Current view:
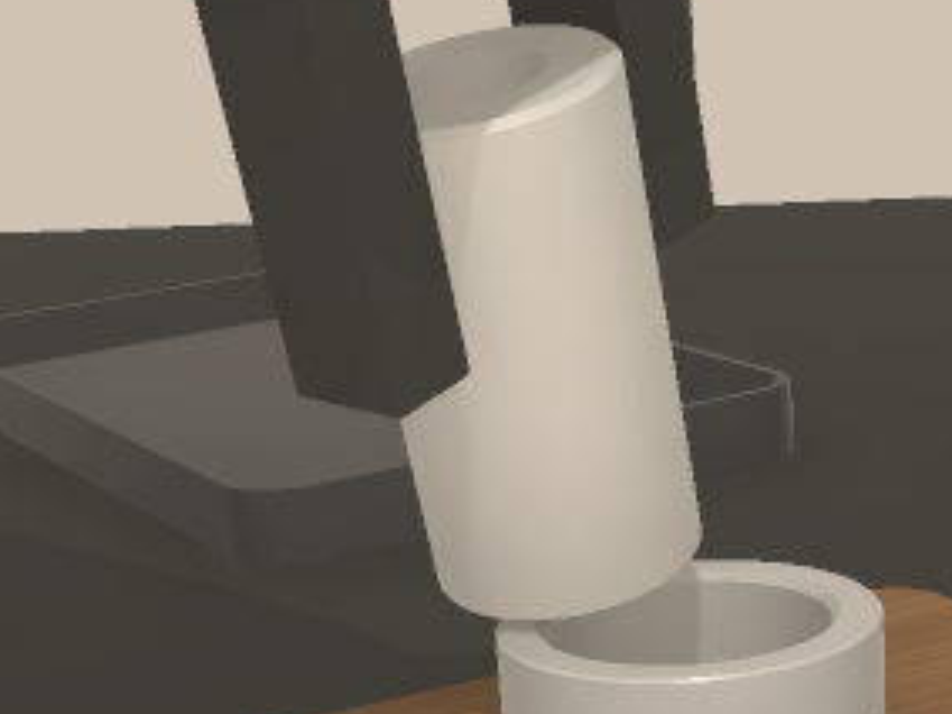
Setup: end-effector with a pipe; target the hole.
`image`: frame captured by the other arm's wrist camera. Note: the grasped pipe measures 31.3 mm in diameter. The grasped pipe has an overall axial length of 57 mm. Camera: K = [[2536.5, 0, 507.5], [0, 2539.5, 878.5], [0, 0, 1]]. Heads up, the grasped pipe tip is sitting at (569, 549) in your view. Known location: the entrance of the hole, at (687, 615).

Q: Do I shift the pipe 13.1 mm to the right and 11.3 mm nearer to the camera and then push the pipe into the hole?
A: Not yet. Swing the pipe's back end 6° to the right and 12° further from the camera, pivoting on its bottom. Then make that move, and guide it straight in.
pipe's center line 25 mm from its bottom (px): (529, 353)
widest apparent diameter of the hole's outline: 287 px
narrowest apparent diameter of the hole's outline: 87 px
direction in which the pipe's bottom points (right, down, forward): [0.19, 0.80, 0.57]
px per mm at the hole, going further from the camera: 2.7
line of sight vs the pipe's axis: 62°
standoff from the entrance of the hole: 5.4 mm
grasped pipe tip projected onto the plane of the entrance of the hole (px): (572, 594)
